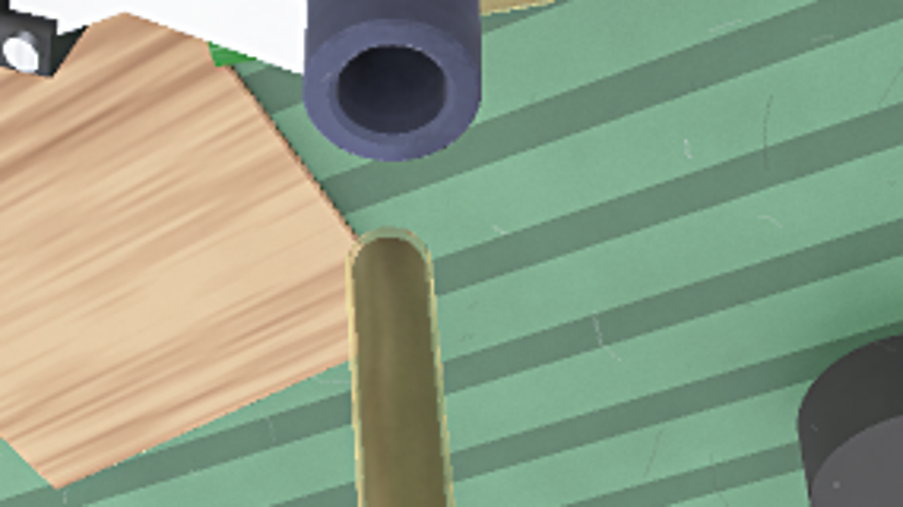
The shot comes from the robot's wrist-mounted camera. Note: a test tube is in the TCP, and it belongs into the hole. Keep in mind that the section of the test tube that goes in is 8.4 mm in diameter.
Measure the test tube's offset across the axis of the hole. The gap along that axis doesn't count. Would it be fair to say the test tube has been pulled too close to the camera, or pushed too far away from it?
pushed
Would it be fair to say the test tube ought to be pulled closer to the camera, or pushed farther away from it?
pulled
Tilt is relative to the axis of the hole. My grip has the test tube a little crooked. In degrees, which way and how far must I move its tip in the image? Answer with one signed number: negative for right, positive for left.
-3.6°
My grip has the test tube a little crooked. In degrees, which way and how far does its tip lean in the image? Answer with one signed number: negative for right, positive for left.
3.6°
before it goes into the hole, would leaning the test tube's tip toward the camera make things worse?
no
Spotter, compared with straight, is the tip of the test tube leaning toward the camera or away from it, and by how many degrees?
Away from the camera, 5.1°
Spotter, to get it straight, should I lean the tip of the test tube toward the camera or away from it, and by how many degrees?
Toward the camera, 5.1°
